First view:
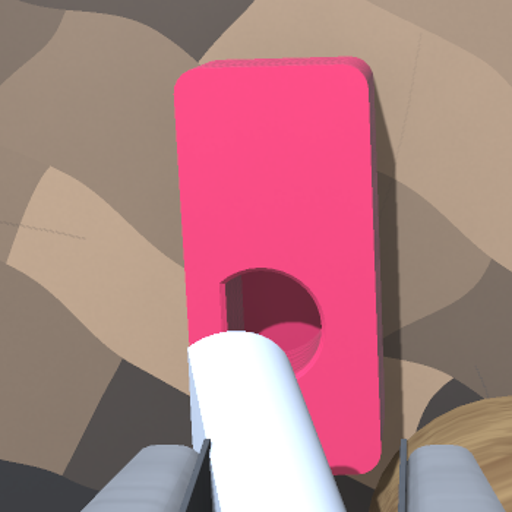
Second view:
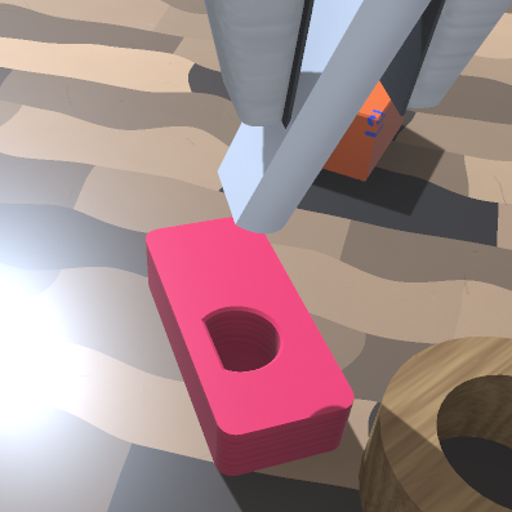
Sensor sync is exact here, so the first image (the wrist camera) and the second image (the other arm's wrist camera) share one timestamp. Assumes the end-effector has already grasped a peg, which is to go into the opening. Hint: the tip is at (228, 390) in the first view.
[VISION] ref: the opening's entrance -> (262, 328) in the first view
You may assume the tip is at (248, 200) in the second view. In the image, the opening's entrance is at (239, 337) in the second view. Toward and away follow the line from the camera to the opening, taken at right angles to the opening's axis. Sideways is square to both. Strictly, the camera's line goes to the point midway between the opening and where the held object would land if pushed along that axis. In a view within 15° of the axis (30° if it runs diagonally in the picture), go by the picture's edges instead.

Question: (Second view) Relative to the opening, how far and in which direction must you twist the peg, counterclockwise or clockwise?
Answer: Twist it 2° counterclockwise.
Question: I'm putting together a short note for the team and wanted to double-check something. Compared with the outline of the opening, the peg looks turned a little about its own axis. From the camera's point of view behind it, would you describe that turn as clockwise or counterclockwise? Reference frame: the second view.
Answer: Clockwise
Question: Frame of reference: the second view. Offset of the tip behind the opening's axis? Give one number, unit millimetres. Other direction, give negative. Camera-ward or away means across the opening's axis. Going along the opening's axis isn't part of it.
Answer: +4.2
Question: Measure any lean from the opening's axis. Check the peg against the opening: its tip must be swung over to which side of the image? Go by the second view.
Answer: Right
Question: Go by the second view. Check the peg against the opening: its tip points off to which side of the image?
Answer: Left
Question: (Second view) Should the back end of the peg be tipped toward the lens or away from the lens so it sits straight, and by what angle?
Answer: Away from the lens, 3°
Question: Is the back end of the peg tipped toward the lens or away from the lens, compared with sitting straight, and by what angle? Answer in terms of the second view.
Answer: Toward the lens, 3°
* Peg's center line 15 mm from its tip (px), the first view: (247, 463)
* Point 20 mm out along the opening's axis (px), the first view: (238, 379)
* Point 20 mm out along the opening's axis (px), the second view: (244, 268)
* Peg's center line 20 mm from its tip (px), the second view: (298, 112)
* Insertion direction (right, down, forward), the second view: [-0.05, 0.63, 0.77]
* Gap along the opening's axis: 32.9 mm
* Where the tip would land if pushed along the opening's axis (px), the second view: (238, 324)
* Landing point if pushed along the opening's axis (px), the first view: (269, 304)
